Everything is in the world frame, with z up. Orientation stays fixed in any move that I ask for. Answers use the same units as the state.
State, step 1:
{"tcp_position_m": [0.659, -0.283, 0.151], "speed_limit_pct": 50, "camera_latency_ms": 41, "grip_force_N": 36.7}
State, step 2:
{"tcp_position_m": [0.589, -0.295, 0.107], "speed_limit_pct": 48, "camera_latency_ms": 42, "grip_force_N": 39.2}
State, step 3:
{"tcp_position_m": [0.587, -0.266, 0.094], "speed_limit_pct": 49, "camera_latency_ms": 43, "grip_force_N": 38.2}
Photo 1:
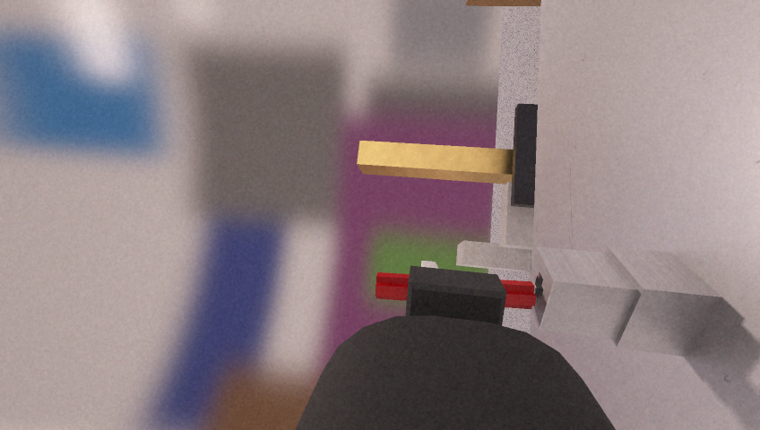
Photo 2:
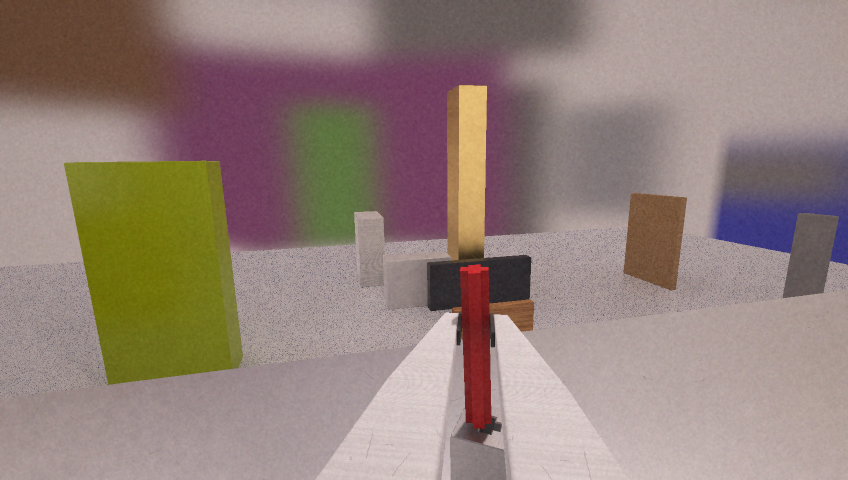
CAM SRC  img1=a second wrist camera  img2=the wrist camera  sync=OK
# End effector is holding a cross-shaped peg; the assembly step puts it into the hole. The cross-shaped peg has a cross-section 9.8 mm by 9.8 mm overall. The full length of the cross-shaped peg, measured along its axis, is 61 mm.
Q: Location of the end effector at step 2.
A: [0.589, -0.295, 0.107]

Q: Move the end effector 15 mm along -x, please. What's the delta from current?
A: [-0.015, 0.000, 0.000]

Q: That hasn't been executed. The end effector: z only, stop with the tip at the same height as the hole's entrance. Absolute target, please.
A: [0.587, -0.266, 0.092]
